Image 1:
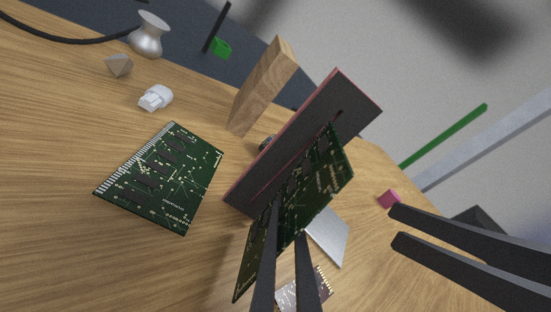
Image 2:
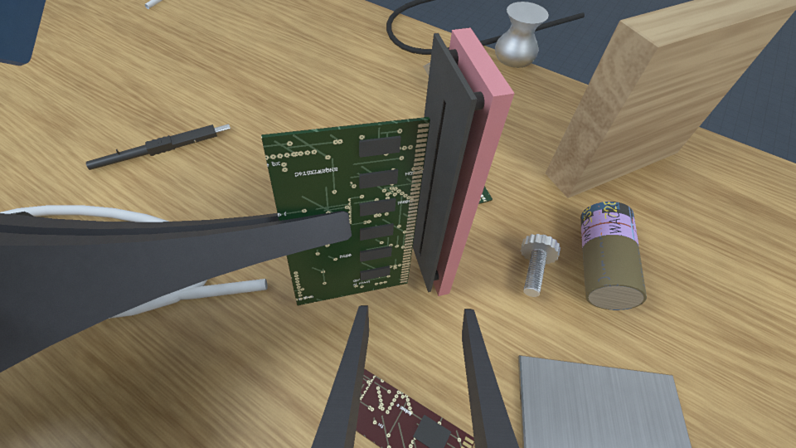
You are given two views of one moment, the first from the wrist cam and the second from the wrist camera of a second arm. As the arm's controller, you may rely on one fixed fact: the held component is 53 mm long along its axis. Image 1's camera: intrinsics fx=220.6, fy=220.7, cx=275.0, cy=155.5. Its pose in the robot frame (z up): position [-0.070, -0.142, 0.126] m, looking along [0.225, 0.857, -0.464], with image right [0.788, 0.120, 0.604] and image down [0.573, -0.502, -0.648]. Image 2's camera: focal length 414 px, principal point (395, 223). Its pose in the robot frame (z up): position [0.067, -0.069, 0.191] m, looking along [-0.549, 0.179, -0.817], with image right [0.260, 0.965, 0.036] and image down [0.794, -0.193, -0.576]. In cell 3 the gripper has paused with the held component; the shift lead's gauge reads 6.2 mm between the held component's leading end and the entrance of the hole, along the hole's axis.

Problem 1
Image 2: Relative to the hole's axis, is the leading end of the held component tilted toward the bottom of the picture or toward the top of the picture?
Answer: Down
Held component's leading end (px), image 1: (285, 181)
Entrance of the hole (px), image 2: (429, 195)
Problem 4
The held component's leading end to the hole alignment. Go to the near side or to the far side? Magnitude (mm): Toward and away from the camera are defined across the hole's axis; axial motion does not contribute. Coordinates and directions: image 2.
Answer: Near side, 2.9 mm
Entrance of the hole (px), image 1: (287, 165)
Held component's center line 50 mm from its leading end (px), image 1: (280, 247)
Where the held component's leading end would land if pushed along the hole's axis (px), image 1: (285, 175)
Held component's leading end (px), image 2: (416, 216)
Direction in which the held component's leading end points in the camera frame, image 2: [0.96, -0.16, 0.23]
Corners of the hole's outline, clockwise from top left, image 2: (442, 104), (444, 108), (420, 254), (419, 251)
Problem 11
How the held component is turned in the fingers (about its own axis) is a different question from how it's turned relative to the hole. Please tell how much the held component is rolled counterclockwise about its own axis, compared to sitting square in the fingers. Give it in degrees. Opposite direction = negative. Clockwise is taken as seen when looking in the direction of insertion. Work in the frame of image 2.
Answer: -30
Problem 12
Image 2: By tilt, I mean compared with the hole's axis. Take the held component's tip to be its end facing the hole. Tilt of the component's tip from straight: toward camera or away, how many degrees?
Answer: Away, 3°
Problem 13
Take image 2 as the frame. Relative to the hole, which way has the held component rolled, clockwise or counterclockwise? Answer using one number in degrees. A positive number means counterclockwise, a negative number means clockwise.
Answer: 7
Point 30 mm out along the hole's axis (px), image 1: (283, 196)
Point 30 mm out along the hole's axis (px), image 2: (356, 209)
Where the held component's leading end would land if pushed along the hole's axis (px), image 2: (430, 213)
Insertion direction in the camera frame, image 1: [0.12, -0.50, 0.86]
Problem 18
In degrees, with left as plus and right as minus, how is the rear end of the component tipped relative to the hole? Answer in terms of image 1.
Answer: -2°
